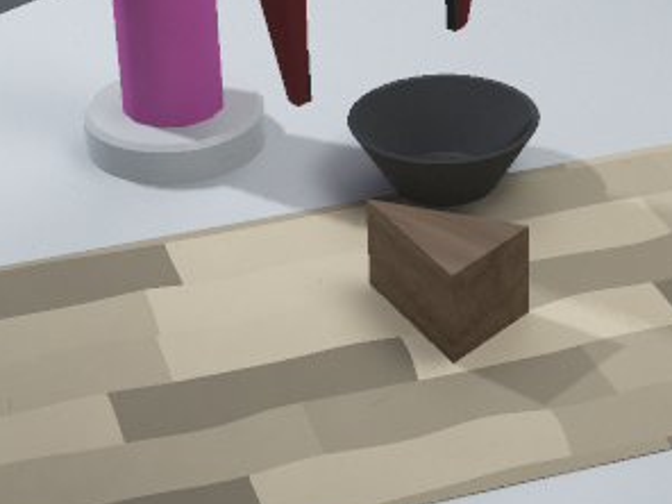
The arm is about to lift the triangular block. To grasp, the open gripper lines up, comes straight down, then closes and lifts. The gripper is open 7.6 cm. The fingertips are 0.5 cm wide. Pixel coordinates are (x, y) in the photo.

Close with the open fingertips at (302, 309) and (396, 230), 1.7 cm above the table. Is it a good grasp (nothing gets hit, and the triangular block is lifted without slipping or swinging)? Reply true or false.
true
